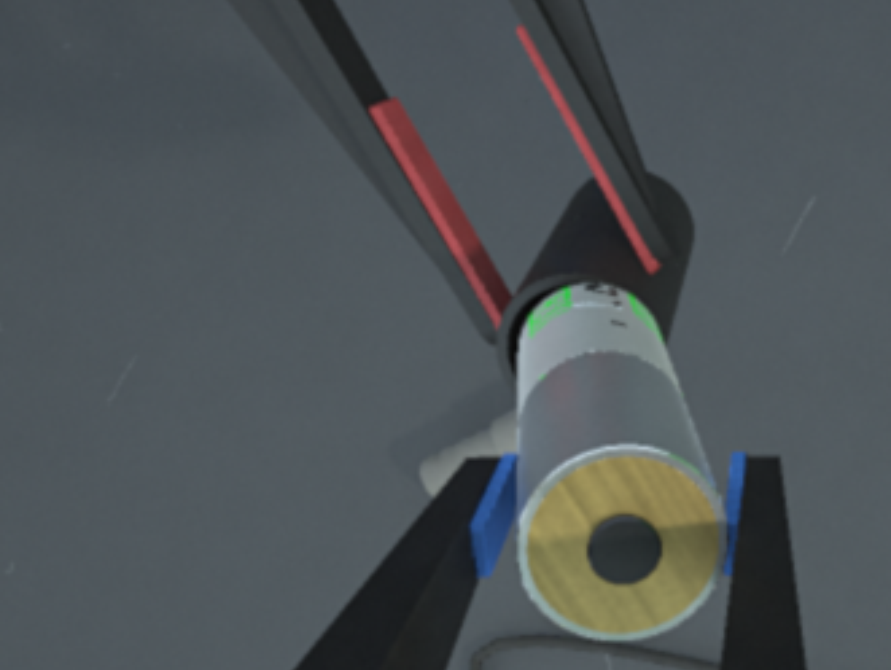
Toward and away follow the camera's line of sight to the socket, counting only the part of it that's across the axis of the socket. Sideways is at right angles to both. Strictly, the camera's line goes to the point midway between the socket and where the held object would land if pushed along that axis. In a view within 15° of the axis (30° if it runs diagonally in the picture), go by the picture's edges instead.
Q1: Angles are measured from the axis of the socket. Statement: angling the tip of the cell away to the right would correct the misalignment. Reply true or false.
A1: true

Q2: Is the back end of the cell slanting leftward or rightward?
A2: It slants rightward.

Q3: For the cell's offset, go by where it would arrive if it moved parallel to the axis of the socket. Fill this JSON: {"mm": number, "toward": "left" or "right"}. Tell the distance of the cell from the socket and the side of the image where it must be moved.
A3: {"mm": 1.6, "toward": "left"}

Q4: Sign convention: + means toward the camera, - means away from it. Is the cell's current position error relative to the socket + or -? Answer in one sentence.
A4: The error is +.

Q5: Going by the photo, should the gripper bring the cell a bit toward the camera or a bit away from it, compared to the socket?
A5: A bit away from the camera, 2.2 mm.

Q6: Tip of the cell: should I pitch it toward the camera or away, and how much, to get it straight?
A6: Toward, 11°

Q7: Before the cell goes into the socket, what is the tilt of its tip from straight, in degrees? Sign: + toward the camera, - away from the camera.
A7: -11°
